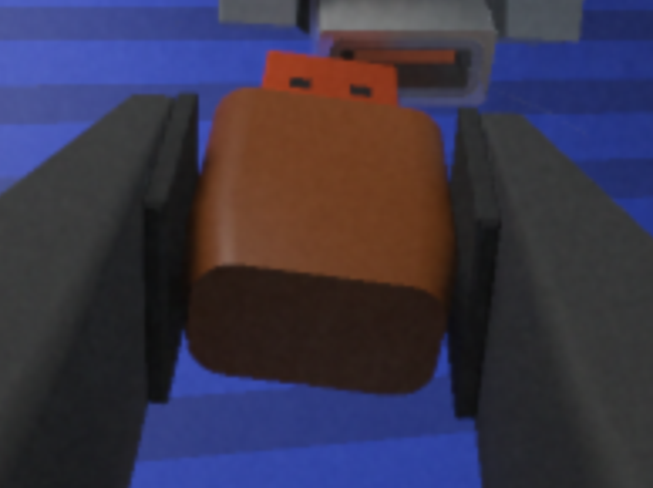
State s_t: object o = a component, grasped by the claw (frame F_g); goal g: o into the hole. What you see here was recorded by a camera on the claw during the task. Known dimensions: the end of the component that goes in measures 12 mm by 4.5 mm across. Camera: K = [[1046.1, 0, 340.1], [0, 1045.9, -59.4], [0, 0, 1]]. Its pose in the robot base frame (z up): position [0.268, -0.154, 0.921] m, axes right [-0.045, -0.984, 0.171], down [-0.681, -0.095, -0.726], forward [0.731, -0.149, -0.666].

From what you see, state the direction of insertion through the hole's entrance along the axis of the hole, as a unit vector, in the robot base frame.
[0.98, 0.00, -0.18]

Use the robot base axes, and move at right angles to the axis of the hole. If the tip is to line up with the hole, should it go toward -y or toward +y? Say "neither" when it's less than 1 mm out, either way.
-y

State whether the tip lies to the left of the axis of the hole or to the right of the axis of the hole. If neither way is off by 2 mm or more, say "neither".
left

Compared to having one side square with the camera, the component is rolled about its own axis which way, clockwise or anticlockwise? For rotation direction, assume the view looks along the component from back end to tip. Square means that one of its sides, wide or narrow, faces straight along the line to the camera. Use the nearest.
clockwise

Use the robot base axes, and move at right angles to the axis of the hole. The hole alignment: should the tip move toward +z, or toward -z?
+z

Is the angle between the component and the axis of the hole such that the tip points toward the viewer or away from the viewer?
away

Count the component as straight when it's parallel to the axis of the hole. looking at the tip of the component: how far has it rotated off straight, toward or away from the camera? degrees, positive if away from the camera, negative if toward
+12°

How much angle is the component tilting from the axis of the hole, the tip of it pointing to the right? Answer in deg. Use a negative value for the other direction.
+3

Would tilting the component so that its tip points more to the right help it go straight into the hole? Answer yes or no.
no

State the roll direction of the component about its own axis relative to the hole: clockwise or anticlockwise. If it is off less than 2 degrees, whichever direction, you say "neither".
clockwise

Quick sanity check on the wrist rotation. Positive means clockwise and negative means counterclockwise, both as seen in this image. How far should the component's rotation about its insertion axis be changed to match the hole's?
-5°
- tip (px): (329, 78)
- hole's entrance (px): (405, 68)
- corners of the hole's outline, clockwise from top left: (340, 47), (473, 47), (467, 89), (337, 89)
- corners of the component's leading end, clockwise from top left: (267, 48), (396, 65), (389, 107), (262, 90)
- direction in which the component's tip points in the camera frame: [0.02, -0.36, 0.93]
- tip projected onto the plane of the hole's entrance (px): (328, 68)
